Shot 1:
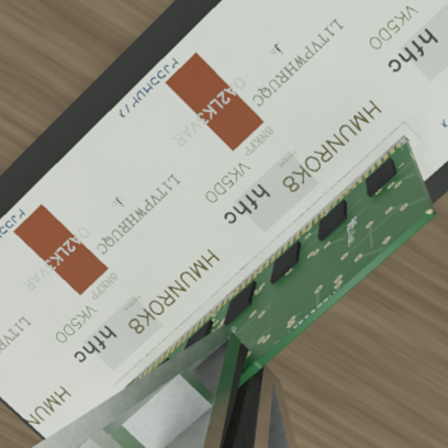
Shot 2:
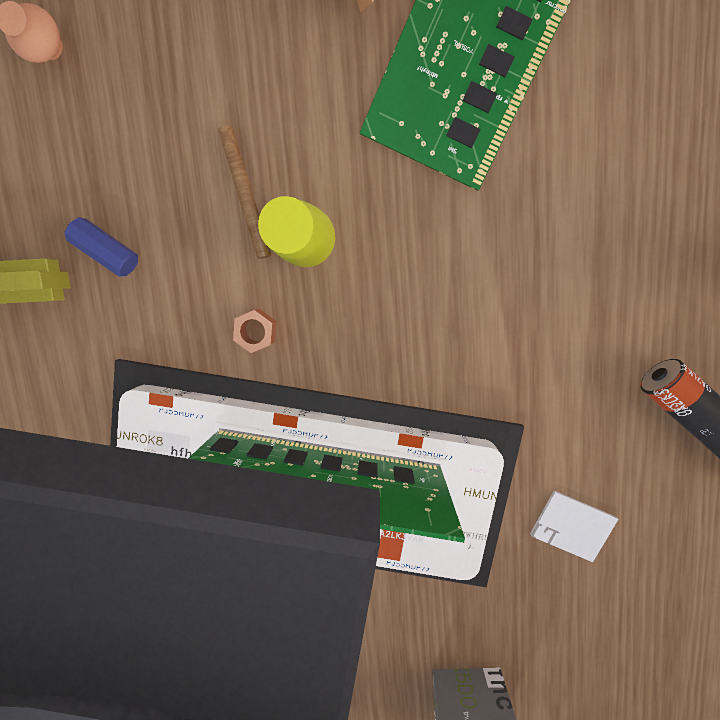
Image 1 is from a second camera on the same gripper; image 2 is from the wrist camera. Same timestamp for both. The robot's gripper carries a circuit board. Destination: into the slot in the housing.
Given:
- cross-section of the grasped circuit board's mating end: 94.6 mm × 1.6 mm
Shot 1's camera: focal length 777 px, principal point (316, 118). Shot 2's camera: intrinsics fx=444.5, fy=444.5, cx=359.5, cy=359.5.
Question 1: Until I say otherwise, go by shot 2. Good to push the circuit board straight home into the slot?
Yes. It's lined up and straight, so slide it straight in.
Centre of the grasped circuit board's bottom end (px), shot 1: (260, 271)
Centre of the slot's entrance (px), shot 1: (261, 268)
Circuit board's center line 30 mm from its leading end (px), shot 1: (245, 328)
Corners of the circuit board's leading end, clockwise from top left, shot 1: (130, 384), (396, 144), (401, 149), (134, 389)
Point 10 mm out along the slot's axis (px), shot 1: (256, 285)
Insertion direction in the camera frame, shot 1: [0.04, -0.19, 0.98]
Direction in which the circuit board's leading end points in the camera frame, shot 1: [0.03, -0.19, 0.98]
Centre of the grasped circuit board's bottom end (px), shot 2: (328, 449)
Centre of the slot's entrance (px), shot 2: (329, 448)
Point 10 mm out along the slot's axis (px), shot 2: (326, 457)
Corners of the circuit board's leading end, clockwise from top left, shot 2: (223, 430), (434, 465), (434, 468), (223, 434)
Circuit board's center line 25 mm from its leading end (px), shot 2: (321, 475)
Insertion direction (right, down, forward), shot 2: [0.04, -0.18, 0.98]
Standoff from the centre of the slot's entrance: 1.7 mm
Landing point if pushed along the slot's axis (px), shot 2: (329, 448)
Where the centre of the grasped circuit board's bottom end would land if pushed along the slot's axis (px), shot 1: (261, 268)

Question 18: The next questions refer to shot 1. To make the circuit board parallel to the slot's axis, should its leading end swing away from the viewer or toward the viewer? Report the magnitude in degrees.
0°
